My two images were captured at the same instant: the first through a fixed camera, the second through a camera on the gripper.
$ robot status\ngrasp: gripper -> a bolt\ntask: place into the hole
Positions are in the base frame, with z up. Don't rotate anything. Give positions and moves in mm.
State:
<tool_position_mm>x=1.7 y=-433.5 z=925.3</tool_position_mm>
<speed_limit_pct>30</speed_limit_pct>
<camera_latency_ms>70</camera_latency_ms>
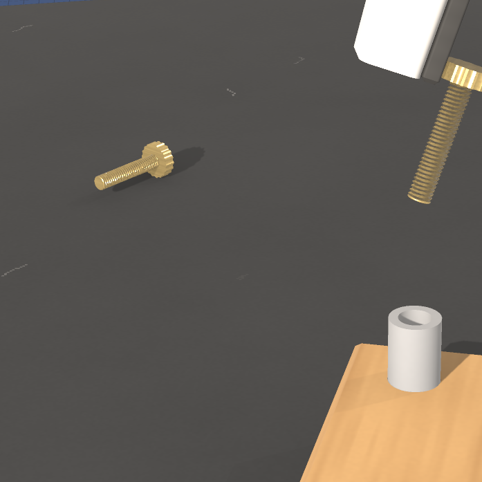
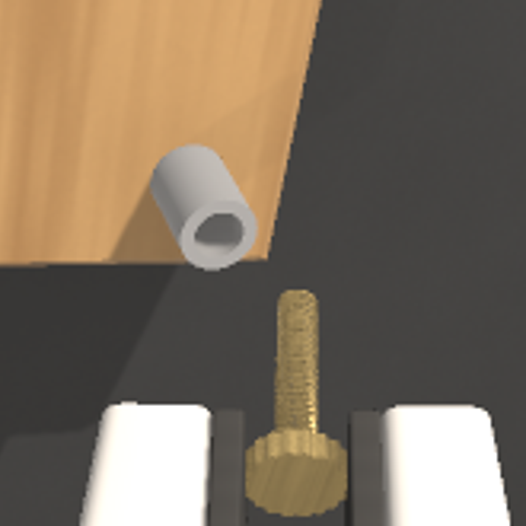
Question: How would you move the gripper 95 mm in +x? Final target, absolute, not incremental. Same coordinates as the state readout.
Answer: x=96.7 y=-433.5 z=925.3
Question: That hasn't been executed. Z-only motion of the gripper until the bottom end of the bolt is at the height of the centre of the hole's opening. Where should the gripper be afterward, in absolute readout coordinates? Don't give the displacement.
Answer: x=1.7 y=-433.5 z=905.8
